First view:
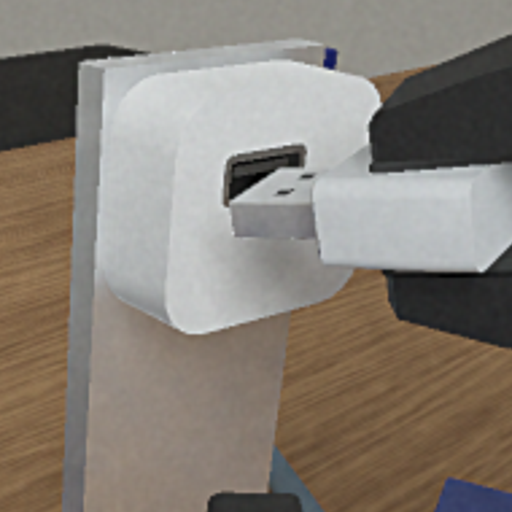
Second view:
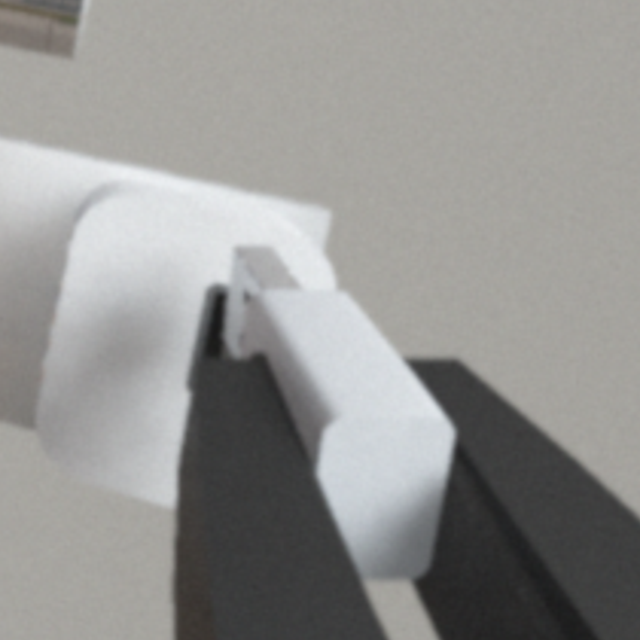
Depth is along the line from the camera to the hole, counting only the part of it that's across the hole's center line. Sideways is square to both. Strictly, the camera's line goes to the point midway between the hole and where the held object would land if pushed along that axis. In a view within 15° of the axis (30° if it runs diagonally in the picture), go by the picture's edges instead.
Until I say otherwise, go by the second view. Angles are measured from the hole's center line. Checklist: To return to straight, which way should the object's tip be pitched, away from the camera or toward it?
The tip should be pitched 19° away from the camera.
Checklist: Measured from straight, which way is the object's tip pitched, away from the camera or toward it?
The tip is pitched 19° toward the camera.
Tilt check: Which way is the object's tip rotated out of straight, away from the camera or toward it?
The tip is rotated 19° toward the camera.
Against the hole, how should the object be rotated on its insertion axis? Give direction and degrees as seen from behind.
Clockwise 10°
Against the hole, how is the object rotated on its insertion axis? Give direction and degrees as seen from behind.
Anticlockwise 10°
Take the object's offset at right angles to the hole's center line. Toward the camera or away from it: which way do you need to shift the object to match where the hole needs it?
Away
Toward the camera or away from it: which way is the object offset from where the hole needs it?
Toward
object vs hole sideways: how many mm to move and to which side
5.3 mm, left
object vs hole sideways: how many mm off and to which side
5.3 mm, right
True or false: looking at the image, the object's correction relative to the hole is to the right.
False
